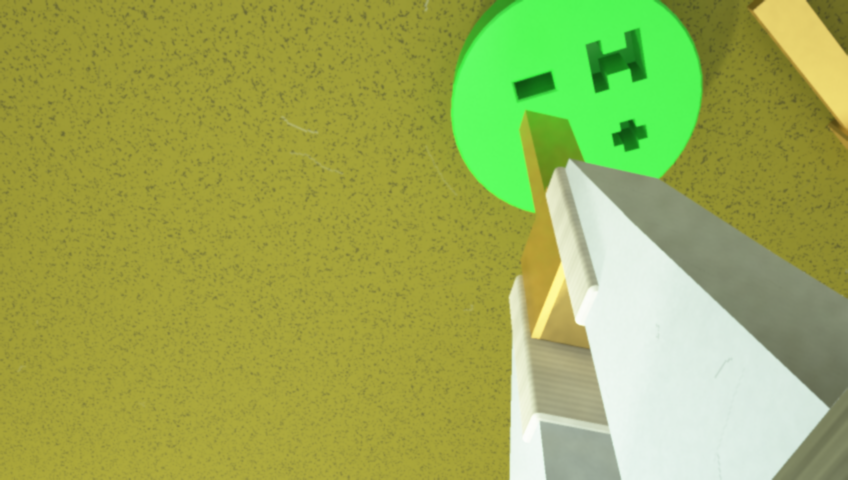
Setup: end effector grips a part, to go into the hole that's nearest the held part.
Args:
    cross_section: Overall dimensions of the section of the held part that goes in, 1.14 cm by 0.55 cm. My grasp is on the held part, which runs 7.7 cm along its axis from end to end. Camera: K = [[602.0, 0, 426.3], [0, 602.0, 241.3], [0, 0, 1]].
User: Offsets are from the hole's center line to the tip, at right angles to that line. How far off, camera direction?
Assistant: 0.9 mm too close to the camera.
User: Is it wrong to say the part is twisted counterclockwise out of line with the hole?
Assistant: Yes
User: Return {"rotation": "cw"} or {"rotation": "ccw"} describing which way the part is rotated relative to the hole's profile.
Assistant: {"rotation": "cw"}
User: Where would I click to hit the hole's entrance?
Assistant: [534, 86]
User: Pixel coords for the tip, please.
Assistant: [543, 124]
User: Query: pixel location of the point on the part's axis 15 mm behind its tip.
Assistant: [550, 147]
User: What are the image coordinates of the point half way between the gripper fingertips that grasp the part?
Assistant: [578, 246]
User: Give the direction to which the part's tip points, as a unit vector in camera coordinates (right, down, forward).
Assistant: [0.06, -0.53, 0.85]
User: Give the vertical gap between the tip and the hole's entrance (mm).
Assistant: 31.7
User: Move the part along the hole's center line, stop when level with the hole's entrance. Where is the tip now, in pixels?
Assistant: [534, 83]
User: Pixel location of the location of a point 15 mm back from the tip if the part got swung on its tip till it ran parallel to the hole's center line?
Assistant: [548, 148]
